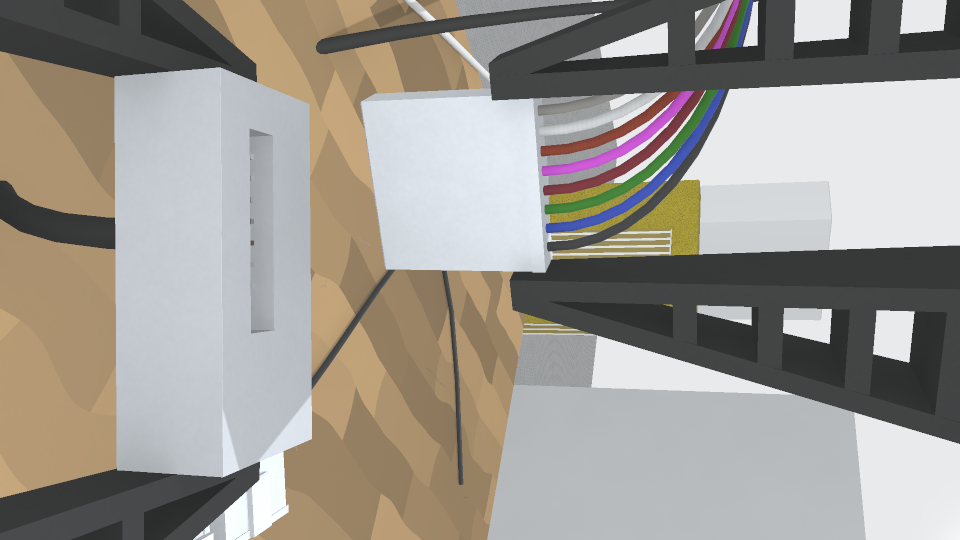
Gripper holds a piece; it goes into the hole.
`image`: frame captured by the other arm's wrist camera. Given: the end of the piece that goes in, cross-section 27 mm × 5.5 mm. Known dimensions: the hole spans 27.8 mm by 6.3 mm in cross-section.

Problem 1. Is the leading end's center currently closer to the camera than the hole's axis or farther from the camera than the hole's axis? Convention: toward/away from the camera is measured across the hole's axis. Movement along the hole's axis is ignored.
Farther
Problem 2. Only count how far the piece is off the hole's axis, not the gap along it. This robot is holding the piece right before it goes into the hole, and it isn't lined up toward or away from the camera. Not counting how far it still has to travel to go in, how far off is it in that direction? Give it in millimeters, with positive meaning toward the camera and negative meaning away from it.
-19 mm
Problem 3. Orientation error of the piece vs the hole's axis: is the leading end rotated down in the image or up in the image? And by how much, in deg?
1 degree up
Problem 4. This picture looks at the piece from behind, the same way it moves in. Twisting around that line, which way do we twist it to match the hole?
Clockwise.
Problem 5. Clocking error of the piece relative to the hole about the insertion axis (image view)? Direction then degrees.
CCW 23 deg
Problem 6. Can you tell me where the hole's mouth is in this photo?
(262, 231)
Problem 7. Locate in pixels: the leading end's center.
(378, 183)
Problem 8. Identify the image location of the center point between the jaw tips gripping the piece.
(506, 186)
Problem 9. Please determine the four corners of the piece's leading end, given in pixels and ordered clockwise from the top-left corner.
(359, 101), (373, 93), (396, 256), (384, 269)
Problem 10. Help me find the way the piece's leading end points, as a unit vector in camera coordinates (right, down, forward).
[-0.96, -0.01, 0.28]
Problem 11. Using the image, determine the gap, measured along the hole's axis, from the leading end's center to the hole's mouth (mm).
10
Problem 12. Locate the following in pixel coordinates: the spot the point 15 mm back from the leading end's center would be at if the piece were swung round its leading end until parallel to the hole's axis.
(470, 179)
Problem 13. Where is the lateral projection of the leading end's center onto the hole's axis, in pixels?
(327, 230)
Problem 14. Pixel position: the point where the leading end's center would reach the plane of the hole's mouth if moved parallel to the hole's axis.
(321, 185)
